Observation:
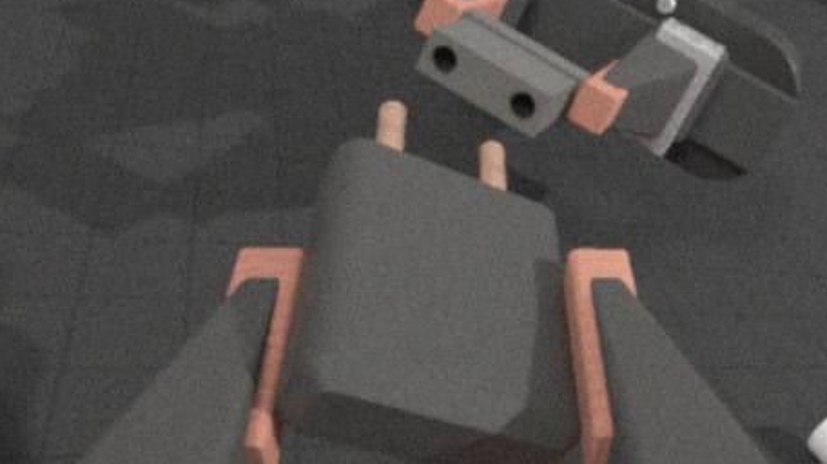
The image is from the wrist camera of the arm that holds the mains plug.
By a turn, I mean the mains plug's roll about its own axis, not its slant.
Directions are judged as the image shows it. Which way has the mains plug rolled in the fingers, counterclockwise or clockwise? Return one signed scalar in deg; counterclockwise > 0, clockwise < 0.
-25
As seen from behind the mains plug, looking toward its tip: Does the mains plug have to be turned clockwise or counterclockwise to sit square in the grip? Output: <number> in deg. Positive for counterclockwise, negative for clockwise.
25
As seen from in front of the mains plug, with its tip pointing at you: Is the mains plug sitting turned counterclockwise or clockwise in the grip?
Counterclockwise
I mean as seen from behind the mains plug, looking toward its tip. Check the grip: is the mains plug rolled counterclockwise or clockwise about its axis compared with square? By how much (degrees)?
25 degrees clockwise
